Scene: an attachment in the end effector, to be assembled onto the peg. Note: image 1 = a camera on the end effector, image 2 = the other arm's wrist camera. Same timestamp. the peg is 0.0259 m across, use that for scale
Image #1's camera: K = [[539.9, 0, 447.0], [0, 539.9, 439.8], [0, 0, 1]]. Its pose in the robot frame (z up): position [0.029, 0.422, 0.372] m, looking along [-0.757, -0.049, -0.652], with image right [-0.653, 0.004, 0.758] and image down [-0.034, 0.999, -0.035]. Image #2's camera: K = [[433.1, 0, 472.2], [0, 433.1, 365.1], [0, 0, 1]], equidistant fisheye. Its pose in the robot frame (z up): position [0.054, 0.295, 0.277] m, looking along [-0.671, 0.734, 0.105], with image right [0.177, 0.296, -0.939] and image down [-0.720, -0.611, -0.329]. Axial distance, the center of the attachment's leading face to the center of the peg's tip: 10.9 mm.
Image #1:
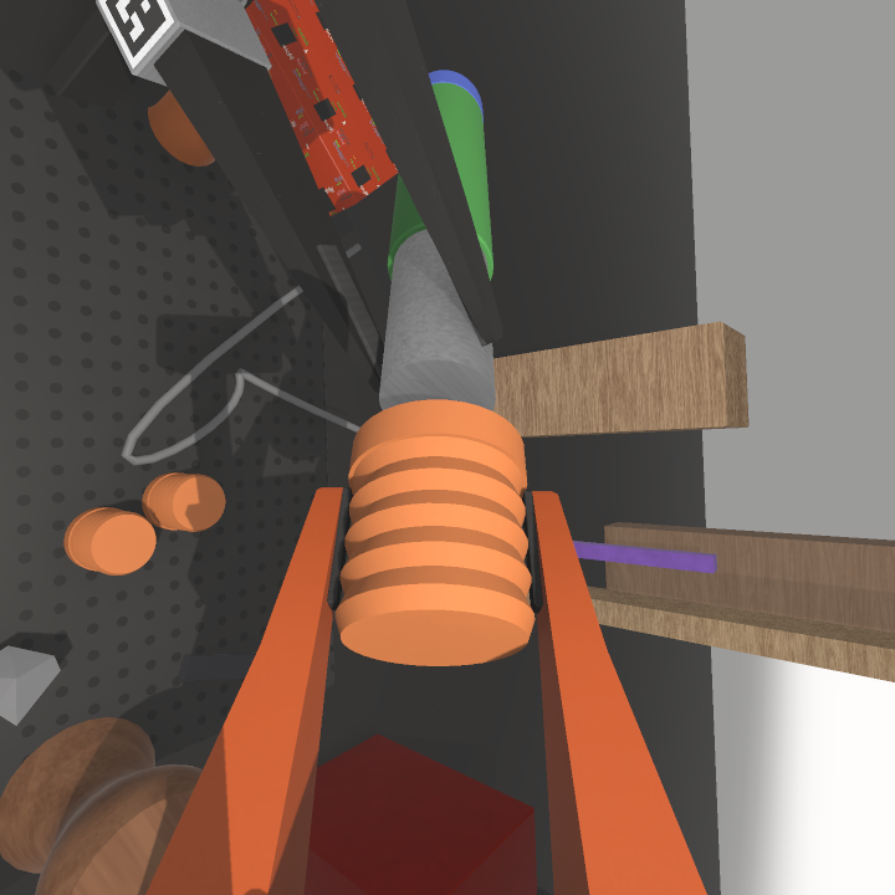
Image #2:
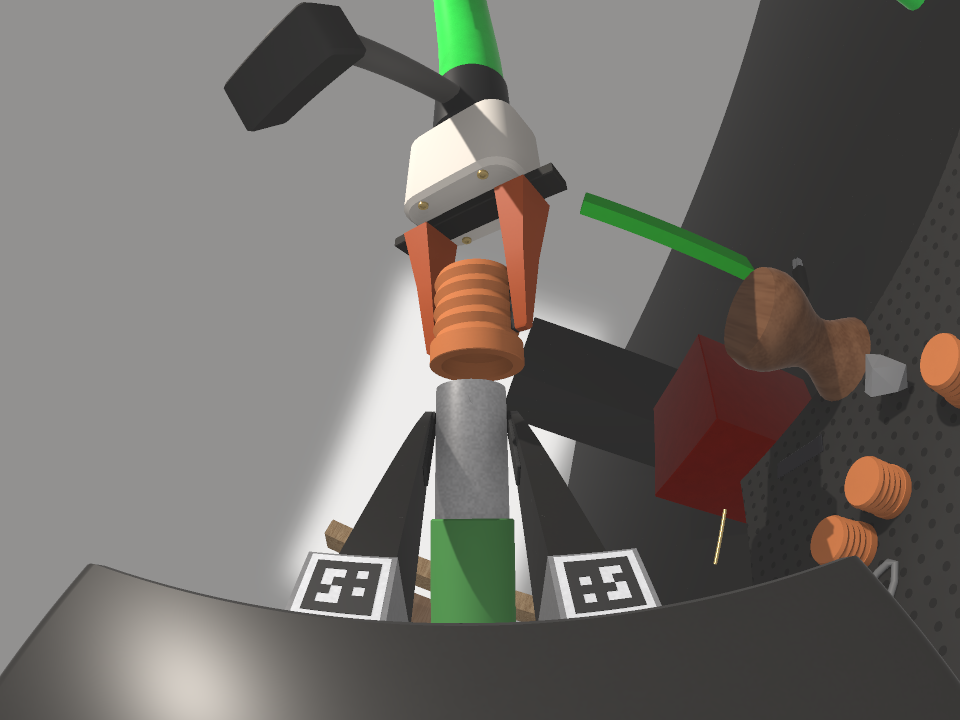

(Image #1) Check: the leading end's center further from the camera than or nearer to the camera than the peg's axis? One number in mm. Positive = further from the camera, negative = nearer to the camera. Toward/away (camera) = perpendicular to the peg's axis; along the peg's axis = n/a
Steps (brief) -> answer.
Image #1: leading end at (438,454), peg at (437,401)
Image #2: leading end at (477,367), peg at (470,390)
Let g be the gap along the axis, d the offset away from image #1's camera, and s the offset to the right in image #1
s ≈ 0.5 mm
In image #1 it looks 11.5 mm out along the axis: 0.76 g + 0.65 d = 11.5
In image #2 it looks 9.0 mm out along the axis: 0.95 g - 0.25 d - 0.18 s = 9.0
Solving: g = 10.9 mm, d = 5.0 mm
Final answer: 5.0
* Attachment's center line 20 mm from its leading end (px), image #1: (436,537)
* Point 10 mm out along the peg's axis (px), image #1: (436,437)
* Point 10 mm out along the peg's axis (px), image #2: (470,365)
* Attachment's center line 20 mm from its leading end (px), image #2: (476,321)
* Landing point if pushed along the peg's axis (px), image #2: (477,393)
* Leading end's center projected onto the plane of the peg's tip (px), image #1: (439,415)

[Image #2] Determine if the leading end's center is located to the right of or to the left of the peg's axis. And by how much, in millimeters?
2.5 mm right

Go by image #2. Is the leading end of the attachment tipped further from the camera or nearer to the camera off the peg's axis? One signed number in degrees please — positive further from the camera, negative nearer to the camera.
0
